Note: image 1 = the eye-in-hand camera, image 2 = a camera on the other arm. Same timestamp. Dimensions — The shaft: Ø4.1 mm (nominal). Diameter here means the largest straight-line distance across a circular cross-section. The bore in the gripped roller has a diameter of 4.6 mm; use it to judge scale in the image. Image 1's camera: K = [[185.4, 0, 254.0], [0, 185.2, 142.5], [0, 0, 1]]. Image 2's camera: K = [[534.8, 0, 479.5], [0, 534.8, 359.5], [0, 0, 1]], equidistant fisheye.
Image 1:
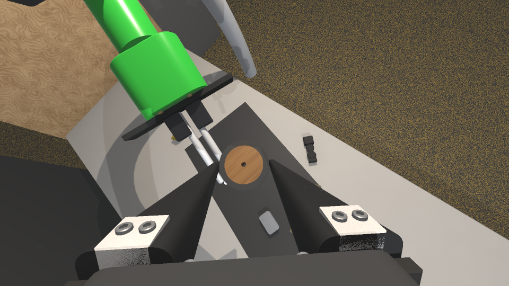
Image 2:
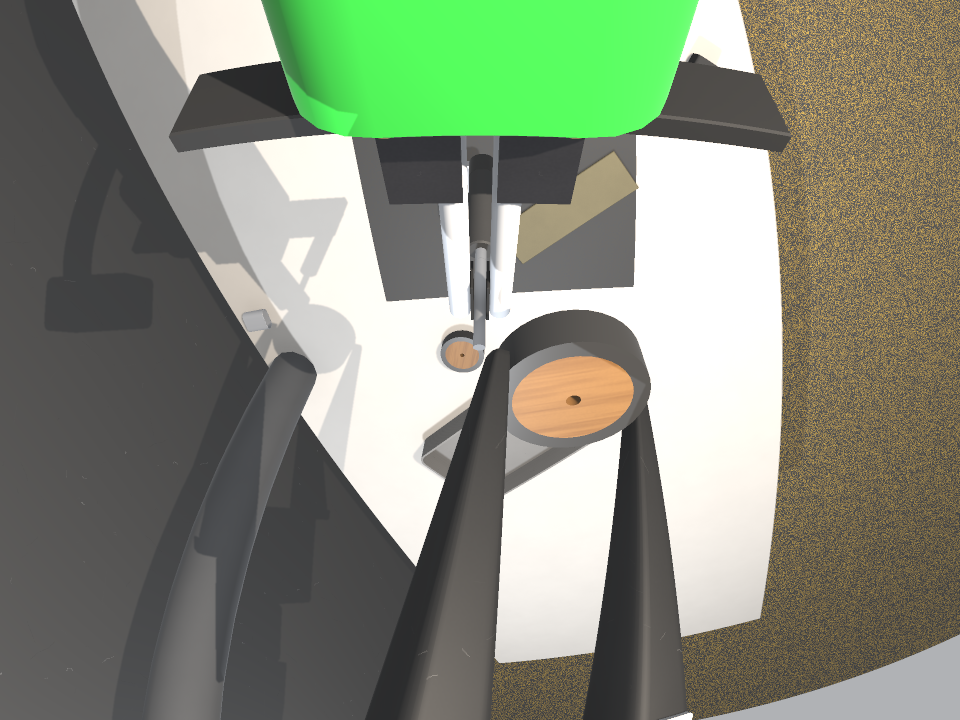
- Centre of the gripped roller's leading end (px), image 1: [245, 166]
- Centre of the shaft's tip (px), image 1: [225, 182]
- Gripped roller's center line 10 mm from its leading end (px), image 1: [244, 164]
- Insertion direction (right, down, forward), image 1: [-0.06, -0.06, 1.00]
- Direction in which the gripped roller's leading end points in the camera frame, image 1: [0.08, 0.23, 0.97]
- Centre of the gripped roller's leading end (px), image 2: [567, 366]
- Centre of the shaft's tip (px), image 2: [479, 347]
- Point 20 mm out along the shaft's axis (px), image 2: [478, 403]
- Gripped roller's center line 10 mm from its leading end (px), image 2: [571, 389]
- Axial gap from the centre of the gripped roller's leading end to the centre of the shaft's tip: 0.9 cm
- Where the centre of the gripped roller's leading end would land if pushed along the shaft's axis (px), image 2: [565, 340]
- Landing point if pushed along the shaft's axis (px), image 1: [245, 164]
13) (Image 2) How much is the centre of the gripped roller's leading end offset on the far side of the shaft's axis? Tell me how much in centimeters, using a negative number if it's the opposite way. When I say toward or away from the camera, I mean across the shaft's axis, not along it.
-0.4
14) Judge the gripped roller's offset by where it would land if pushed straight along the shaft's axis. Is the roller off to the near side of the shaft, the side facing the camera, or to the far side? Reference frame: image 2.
near
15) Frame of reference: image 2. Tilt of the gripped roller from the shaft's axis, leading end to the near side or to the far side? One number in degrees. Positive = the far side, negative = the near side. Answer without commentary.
18.5
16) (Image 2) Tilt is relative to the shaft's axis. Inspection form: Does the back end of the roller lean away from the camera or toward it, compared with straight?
The back end leans 18.5° toward the camera.
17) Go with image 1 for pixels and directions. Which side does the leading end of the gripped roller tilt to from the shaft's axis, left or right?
Right
